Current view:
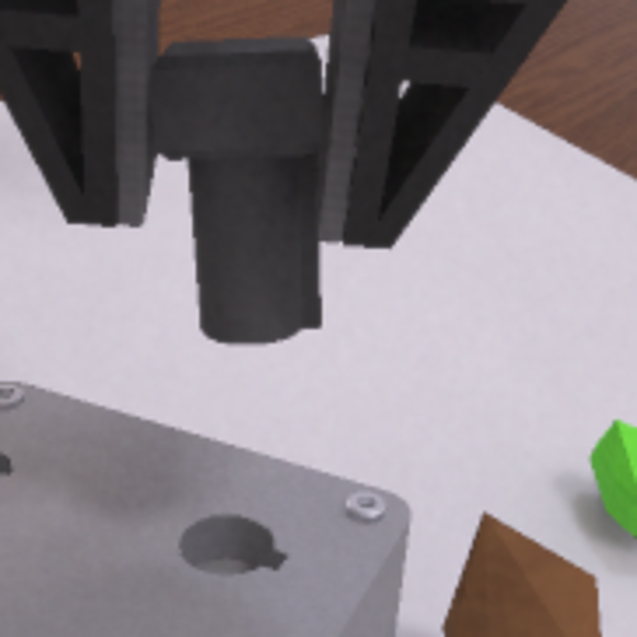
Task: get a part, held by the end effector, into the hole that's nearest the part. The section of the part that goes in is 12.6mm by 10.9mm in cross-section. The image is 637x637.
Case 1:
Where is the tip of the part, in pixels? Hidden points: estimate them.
(252, 328)
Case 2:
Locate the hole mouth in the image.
(226, 543)
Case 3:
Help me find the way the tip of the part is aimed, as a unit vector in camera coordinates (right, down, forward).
[0.04, 0.90, 0.42]
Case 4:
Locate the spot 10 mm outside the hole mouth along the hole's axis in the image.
(227, 475)
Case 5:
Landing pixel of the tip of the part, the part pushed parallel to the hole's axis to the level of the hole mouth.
(246, 549)
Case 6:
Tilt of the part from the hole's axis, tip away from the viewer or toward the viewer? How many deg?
Toward, 9 deg
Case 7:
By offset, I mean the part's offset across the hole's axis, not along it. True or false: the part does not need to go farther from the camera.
False
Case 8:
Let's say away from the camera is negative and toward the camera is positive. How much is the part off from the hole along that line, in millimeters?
+1.1 mm
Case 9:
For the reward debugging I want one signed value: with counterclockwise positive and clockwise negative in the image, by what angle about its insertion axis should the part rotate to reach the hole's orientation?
-25°
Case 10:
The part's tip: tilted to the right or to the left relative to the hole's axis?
Right
